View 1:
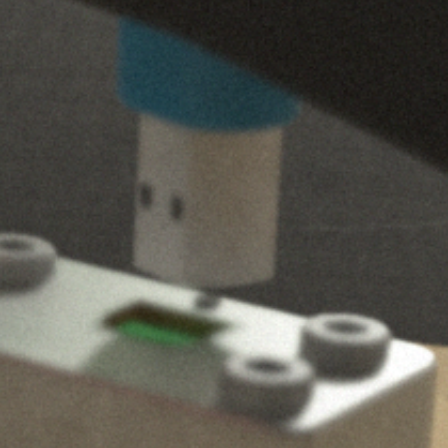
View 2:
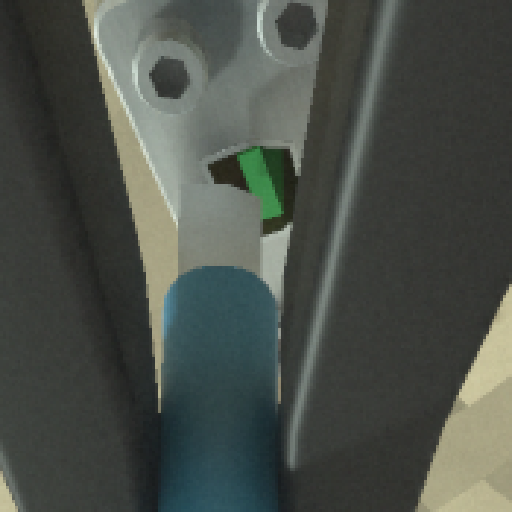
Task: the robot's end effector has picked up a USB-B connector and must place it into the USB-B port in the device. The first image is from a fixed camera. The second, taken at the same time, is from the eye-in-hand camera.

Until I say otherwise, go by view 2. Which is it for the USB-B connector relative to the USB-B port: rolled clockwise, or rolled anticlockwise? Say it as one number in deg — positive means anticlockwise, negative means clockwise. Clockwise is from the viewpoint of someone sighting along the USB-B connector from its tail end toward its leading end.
-20.2

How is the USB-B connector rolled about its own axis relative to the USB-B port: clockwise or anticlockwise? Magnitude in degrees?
20.2 deg clockwise

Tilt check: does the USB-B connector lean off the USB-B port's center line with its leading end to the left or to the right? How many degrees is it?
0.5 deg left

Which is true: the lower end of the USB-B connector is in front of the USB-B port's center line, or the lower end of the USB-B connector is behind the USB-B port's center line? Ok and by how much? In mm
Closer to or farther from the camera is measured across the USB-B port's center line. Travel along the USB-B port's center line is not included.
0.6 mm behind

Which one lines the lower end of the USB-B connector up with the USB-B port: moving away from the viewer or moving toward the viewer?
Toward
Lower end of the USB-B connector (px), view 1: x=197, y=271
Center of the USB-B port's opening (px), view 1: x=160, y=324
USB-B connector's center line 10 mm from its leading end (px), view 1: x=204, y=137
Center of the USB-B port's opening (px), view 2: x=260, y=192
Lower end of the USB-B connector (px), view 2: x=221, y=226
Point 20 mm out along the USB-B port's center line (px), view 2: x=259, y=369
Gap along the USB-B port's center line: 3.3 mm
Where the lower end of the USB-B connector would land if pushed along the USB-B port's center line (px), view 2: x=222, y=198
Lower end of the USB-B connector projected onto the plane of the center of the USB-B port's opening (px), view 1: x=195, y=315
